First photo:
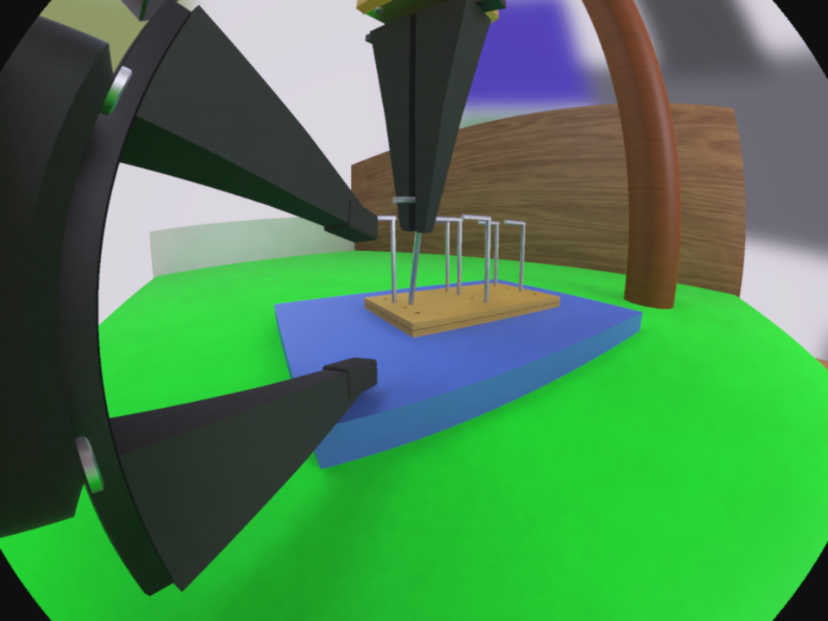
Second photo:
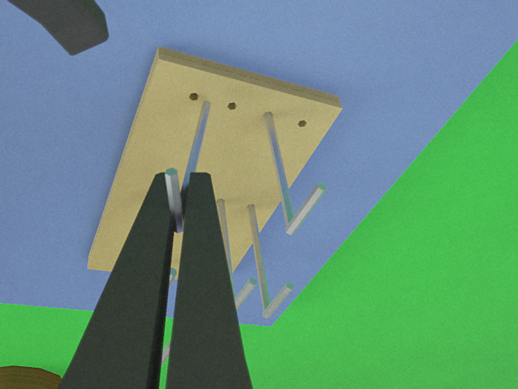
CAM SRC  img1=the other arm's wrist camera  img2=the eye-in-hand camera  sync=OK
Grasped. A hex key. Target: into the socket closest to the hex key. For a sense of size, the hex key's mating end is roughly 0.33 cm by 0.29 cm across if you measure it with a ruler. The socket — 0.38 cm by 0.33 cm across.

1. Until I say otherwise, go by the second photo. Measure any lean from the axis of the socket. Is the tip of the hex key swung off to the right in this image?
Yes.
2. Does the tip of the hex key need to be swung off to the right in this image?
No.
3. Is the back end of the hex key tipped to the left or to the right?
left
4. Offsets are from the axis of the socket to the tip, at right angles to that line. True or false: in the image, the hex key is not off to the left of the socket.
True
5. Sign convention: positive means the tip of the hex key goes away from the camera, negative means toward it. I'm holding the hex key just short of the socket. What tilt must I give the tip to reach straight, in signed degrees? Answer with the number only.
-4.5
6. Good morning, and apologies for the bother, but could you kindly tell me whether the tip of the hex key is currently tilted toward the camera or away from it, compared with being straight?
Away
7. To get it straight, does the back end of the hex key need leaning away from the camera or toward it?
Away from the camera
